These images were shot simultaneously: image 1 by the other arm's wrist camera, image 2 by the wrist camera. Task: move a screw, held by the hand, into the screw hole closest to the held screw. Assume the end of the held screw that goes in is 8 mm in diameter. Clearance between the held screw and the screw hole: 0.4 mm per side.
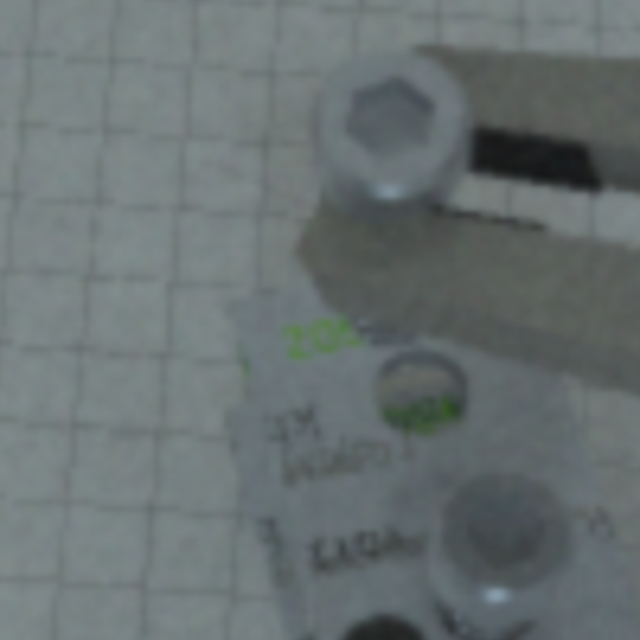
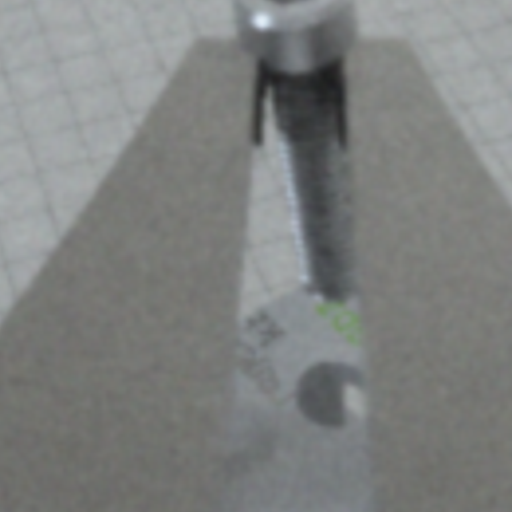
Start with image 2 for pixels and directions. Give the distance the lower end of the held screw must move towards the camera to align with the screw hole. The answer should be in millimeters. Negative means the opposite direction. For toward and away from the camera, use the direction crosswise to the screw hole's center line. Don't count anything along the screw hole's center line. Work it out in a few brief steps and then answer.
Image 2: lower end at (336, 278), screw hole at (334, 393)
Image 1: lower end at (388, 308), screw hole at (421, 393)
Let g be the gap along the axis, d the offset away from image 2's camera, and s the offset to the right in image 2
s ≈ 0.3 mm
In image 2 it looks 11.4 mm out along the axis: 0.67 g + 0.74 d = 11.4
In image 1 it looks -4.0 mm across the axis (right is positive): -0.96 d + 0.28 s = -4.0
Solving: g = 12.3 mm, d = 4.3 mm
=> 4.3

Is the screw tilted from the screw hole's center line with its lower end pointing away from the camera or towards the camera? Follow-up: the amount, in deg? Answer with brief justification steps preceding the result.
If it were straight, the screw would be seen about 45° from end-on
It's seen about 46° from end-on
Its back end leans 46 - 45 = 1° away from the camera, so its lower end points towards the camera
=> towards, 1°

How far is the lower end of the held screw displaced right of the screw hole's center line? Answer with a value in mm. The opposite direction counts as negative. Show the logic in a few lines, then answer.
Lower end at (336, 278), screw hole at (334, 393)
Gap along the axis ≈ 12.3 mm
Pushed straight in, it lands at (336, 362)
Its miss has a component of 2.5 px right
Scale that way ≈ 9.09 px/mm
Offset = 2.5 / 9.09 = 0.3 mm
=> 0.3
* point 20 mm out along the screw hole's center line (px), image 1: (438, 288)
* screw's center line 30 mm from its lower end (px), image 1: (390, 164)
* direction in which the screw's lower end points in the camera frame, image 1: [0.05, 0.28, 0.96]
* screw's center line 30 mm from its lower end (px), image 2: (301, 53)
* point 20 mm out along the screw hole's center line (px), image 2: (333, 253)
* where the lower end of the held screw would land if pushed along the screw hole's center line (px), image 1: (380, 371)
